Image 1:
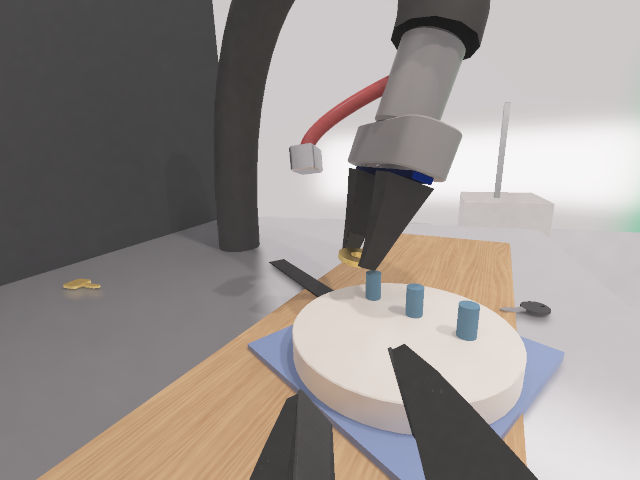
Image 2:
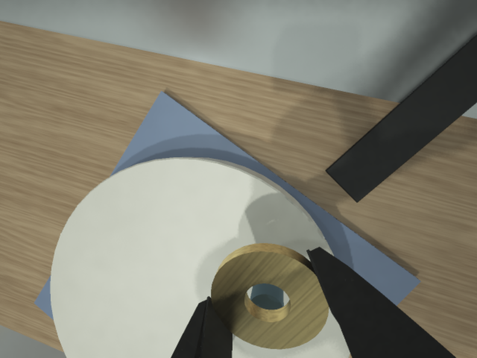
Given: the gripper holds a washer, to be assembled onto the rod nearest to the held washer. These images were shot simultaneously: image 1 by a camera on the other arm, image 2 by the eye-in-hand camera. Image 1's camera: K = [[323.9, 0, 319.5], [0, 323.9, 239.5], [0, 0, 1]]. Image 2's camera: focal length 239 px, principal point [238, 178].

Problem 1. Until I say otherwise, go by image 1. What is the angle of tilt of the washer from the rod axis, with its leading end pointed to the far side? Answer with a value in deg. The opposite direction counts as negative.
2
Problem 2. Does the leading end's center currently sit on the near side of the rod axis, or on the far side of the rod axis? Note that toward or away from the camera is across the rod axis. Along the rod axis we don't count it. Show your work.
Image 1: leading end at [357, 260], rod at [373, 272]
Image 2: leading end at [268, 291], rod at [265, 311]
Let g be the gap along the axis, d the offset away from image 1's camera, and s the offset to the right in image 1
s ≈ -15.3 mm
In image 1 it looks 11.9 mm out along the axis: 0.94 g + 0.35 d + 0.01 s = 11.9
In image 2 it looks 0.2 mm across the axis (right is positive): 0.98 d + 0.19 s = 0.2
Solving: g = 11.6 mm, d = 3.2 mm
So: Far side
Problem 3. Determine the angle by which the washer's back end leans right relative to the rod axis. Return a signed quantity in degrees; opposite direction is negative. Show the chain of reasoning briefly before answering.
Leading end at [357, 260]
10 mm back along its center line: [359, 250]
If it were straight, that would be at [357, 250]
The difference has a component of 1.8 px right
At about 1.03 px/mm, that's 1.8 / 1.03 = 1.7 mm
Its back end leans asin(1.7 / 10) = 10° that way, so its leading end points left
So: 10
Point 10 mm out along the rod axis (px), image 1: [373, 263]
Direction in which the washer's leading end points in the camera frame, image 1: [-0.14, 0.94, 0.32]
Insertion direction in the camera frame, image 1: [0.03, 0.97, 0.26]
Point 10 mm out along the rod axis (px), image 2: [264, 328]
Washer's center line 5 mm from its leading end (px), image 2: [267, 302]
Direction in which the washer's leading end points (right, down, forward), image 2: [0.19, -0.27, 0.94]
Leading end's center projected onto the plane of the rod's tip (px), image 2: [269, 275]
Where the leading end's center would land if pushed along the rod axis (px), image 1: [357, 271]
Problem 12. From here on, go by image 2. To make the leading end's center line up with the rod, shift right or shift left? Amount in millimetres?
0.3 mm left
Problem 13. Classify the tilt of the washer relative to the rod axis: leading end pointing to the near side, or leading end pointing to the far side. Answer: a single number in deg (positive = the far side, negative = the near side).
-10
